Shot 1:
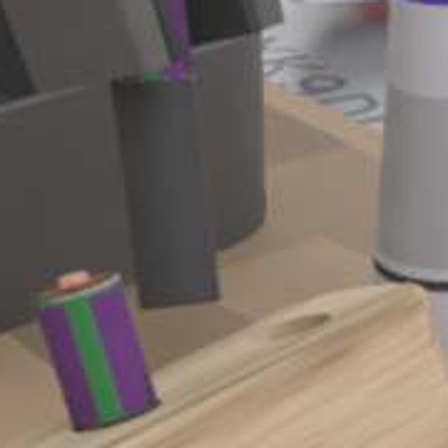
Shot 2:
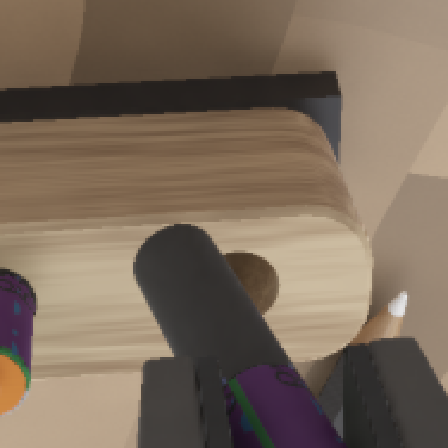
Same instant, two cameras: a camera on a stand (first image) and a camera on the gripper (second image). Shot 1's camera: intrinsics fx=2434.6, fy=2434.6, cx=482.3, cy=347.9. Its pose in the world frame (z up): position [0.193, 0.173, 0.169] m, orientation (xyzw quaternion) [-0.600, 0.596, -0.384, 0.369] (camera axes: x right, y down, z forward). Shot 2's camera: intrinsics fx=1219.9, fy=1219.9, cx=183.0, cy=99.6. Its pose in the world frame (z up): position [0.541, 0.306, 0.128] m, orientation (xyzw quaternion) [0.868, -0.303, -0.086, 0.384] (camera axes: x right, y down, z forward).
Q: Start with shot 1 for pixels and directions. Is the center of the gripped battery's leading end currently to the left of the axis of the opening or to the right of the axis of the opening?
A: Left
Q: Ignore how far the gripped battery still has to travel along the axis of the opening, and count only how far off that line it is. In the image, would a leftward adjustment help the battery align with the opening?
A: No
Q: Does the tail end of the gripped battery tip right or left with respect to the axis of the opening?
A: Right
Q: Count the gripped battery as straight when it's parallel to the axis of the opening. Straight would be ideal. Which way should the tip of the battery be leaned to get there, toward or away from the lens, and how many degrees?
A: Away from the lens, 9°
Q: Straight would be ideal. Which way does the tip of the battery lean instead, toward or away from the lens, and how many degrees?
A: Toward the lens, 9°
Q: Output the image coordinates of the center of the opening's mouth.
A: (288, 328)
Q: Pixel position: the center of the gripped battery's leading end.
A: (180, 306)
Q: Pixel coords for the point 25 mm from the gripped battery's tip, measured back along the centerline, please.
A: (155, 109)
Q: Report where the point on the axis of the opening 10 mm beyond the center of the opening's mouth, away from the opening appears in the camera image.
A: (266, 254)
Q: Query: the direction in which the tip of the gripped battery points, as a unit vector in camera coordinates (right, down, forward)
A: [0.12, 0.99, 0.05]
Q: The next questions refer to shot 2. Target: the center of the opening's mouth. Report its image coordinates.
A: (236, 288)
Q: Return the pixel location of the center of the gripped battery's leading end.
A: (174, 260)
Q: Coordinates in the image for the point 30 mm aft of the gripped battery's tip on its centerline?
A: (264, 417)
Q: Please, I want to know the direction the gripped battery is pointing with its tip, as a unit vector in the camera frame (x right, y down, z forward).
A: [-0.31, -0.41, 0.86]
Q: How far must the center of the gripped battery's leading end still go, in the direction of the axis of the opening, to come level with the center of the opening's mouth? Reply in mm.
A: 6.6 mm
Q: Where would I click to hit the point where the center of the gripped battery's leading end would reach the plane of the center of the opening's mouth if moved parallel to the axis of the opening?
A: (170, 231)
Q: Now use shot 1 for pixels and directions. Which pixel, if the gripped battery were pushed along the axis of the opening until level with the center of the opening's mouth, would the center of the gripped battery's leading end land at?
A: (195, 354)
